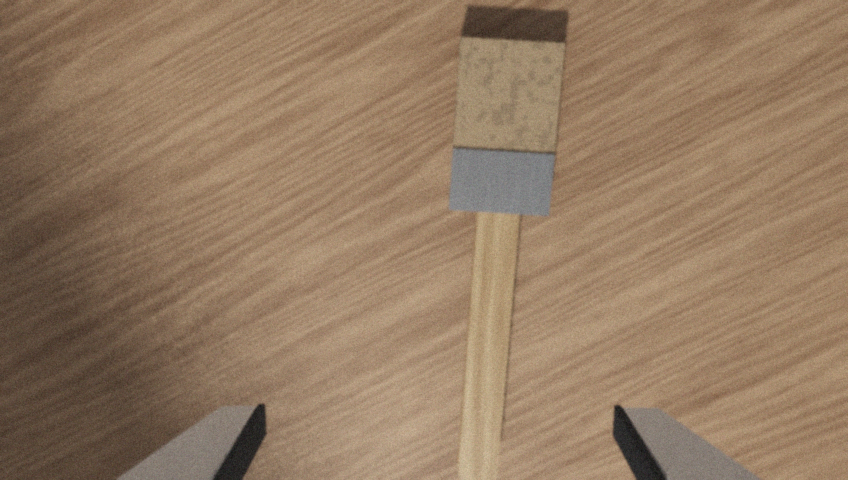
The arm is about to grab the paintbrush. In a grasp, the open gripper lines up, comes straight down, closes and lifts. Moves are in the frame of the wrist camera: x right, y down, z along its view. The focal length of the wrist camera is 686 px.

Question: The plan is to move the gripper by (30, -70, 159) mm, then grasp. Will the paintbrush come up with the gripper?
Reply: Yes.

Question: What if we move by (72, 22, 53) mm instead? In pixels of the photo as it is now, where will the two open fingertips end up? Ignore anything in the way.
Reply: (565, 447) and (818, 448)

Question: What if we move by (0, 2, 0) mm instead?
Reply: (266, 428) and (612, 430)

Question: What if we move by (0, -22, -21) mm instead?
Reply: (238, 320) and (646, 320)

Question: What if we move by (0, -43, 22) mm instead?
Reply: (287, 209) and (586, 209)
